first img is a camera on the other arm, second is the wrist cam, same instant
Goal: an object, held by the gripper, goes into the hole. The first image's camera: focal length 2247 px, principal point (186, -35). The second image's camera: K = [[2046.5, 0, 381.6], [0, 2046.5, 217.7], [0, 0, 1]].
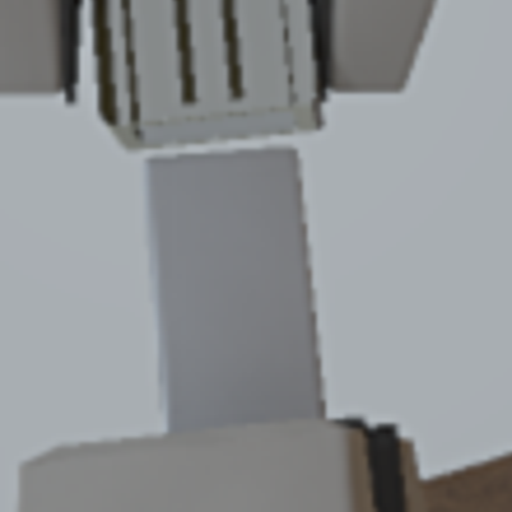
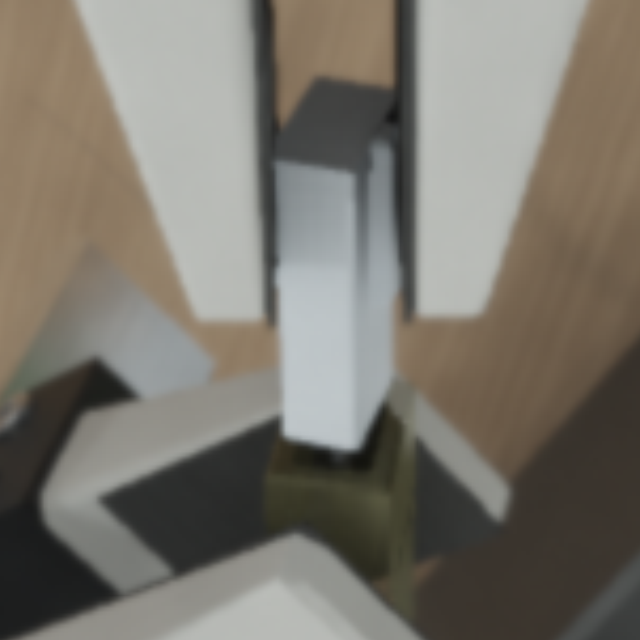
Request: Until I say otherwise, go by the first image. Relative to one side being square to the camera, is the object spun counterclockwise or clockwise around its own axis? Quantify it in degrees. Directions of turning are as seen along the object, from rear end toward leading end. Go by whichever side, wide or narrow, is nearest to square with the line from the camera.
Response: clockwise, 4°

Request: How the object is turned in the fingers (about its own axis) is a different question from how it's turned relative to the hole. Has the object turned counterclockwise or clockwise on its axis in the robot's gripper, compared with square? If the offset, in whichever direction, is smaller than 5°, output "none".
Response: clockwise

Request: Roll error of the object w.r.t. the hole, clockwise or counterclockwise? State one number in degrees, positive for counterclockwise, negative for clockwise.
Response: -9
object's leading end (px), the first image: (218, 159)
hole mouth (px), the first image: (216, 128)
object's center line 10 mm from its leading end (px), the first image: (236, 351)
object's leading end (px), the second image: (339, 407)
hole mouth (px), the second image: (341, 426)
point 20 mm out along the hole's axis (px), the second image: (336, 176)
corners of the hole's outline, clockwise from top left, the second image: (313, 381), (391, 389), (372, 473), (289, 465)
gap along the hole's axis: 1.7 mm
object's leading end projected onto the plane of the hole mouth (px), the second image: (339, 426)
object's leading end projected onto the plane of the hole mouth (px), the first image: (215, 128)
